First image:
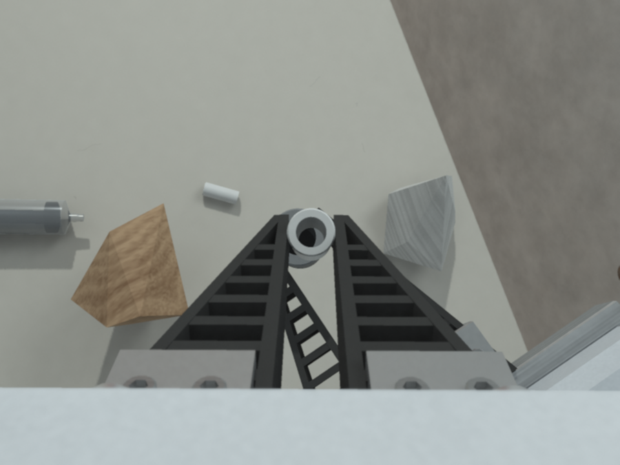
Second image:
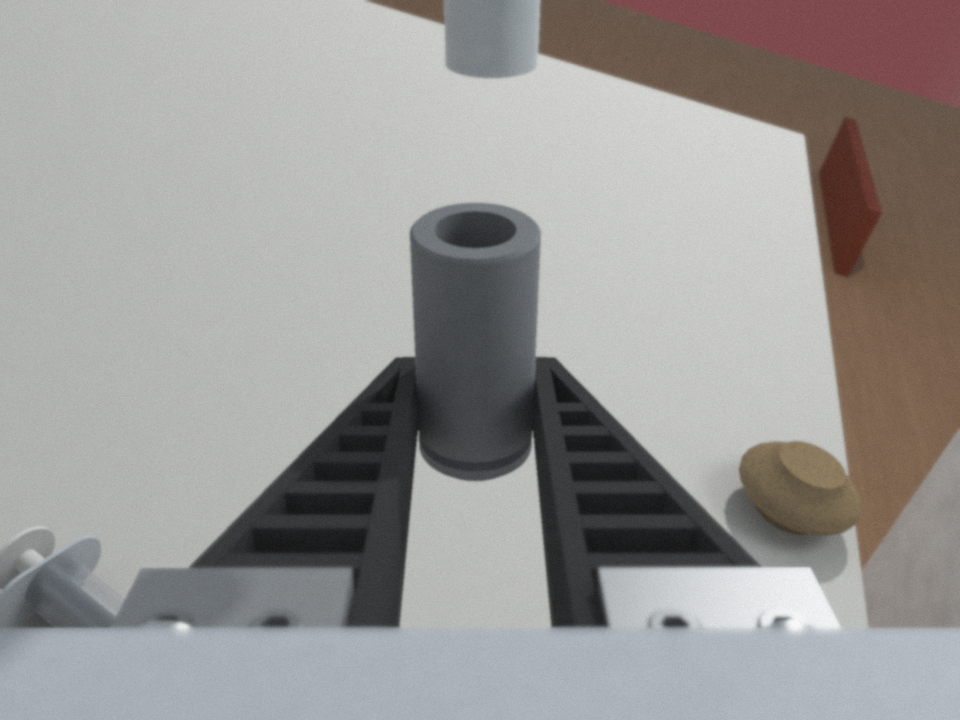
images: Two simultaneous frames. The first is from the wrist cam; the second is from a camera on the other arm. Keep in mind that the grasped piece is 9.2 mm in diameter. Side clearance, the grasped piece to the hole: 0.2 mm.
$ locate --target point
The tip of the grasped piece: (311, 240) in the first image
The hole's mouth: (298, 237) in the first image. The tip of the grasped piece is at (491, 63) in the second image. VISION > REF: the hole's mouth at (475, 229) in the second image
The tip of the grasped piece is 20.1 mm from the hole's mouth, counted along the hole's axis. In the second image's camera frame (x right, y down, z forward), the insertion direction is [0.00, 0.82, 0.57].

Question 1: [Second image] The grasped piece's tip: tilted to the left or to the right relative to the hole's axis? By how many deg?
0 degrees

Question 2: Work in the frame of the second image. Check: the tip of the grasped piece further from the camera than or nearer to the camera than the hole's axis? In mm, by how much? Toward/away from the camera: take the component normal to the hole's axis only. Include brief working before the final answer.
Tip at (491, 63), hole at (475, 229)
Gap along the axis ≈ 20.1 mm
Pushed straight in, it lands at (489, 244)
Its miss has a component of 15.3 px nearer to the camera
Scale that way ≈ 4.01 px/mm
Offset = 15.3 / 4.01 = 3.8 mm
So: nearer, 3.8 mm

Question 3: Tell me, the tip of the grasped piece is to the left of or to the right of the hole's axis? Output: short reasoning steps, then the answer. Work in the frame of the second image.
Tip at (491, 63), hole at (475, 229)
Gap along the axis ≈ 20.1 mm
Pushed straight in, it lands at (489, 244)
Its miss has a component of 14.3 px to the right
Scale that way ≈ 8.8 px/mm
Offset = 14.3 / 8.8 = 1.6 mm
So: right
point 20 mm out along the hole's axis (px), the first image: (296, 230)
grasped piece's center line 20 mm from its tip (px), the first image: (311, 233)
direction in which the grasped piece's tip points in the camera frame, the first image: [0.01, 0.07, 1.00]
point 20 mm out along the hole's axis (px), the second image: (475, 53)
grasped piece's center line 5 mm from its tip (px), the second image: (491, 11)
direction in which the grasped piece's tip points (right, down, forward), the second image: [0.00, 0.82, 0.57]
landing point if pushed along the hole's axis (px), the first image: (311, 245)
